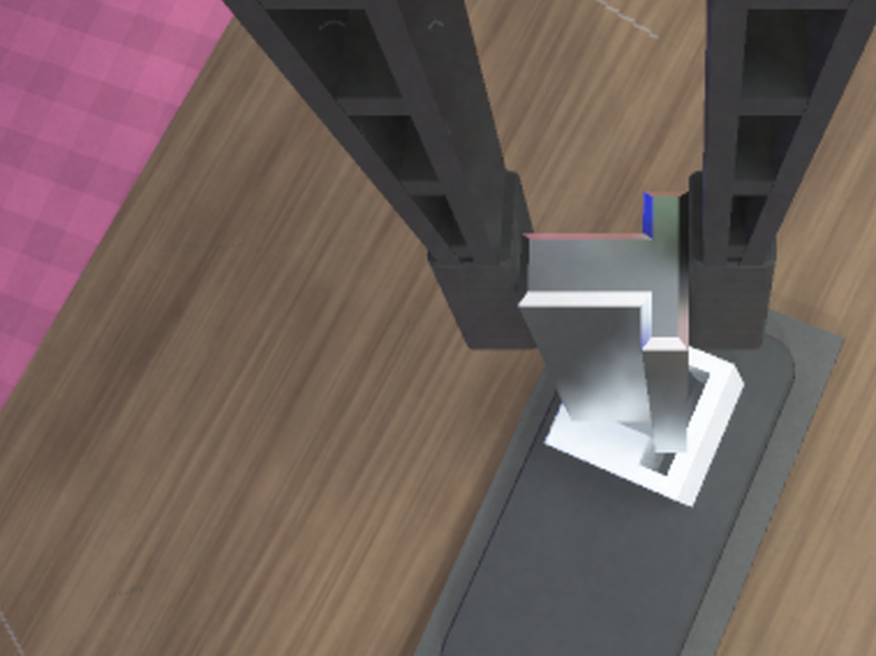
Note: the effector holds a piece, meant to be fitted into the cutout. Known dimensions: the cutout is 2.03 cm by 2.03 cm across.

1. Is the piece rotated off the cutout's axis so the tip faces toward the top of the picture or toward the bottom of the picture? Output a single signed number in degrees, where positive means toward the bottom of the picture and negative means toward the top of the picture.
5

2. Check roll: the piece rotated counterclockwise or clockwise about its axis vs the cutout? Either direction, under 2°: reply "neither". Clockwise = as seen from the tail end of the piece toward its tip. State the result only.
Counterclockwise

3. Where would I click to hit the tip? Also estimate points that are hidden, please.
[630, 397]

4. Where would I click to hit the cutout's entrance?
[638, 403]

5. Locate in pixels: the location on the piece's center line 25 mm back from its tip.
[622, 359]

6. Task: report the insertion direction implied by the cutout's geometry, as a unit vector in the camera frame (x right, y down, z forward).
[0.13, 0.22, 0.97]

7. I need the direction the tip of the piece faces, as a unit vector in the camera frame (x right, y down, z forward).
[0.00, 0.30, 0.95]

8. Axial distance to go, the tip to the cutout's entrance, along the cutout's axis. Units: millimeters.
Unclear from nearly end-on: about 0 to 14 mm. A side view would help.

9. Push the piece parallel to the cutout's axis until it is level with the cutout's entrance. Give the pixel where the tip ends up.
[638, 403]

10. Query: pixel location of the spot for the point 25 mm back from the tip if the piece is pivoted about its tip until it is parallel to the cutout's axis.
[600, 373]
